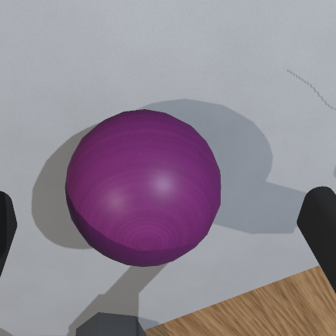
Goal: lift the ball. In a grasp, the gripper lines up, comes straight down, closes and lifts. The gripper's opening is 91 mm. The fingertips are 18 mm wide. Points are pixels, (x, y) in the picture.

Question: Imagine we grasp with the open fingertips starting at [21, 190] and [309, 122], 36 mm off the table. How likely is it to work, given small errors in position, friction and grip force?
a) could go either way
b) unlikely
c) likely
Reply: a
